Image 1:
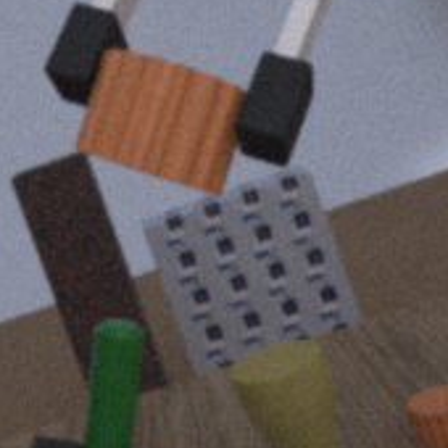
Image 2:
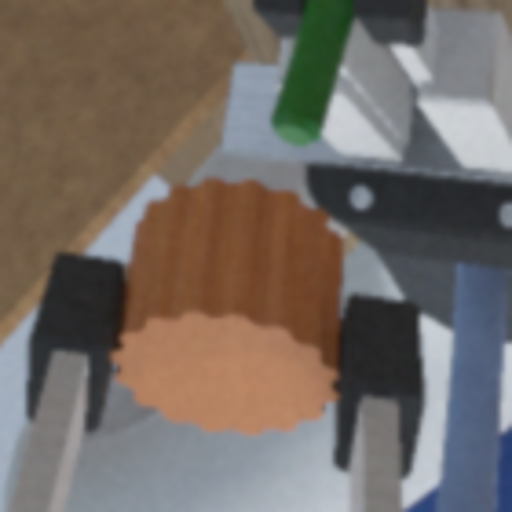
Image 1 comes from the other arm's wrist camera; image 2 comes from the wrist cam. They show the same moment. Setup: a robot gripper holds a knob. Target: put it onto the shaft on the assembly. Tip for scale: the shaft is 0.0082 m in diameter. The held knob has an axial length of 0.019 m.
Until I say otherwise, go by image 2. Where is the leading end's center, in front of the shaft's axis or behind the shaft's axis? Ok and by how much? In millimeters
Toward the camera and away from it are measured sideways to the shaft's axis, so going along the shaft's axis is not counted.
In front, 12 mm
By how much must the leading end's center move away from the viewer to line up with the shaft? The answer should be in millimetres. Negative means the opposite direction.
12
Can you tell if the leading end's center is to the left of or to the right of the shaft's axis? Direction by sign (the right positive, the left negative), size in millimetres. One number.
-3
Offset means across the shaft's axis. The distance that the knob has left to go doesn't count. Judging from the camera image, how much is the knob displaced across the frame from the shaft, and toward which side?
3 mm toward the left
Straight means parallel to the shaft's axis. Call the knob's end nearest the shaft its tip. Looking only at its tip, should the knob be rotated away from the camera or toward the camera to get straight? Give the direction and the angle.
Toward the camera, 10°
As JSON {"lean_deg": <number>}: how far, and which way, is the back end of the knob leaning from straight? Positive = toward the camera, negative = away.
{"lean_deg": 10}
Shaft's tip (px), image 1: (120, 323)
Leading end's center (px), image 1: (146, 172)
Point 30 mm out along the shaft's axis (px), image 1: (138, 145)
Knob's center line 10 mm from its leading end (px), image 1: (163, 119)
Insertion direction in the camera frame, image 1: [-0.10, 0.99, 0.05]
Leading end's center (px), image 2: (239, 242)
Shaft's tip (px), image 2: (293, 136)
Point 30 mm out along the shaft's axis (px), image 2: (237, 323)
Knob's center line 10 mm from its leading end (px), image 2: (231, 311)
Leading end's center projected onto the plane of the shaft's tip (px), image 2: (287, 89)
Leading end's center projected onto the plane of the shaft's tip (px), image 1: (132, 307)
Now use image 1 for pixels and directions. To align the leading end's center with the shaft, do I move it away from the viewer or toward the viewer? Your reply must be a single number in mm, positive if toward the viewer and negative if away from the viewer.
12
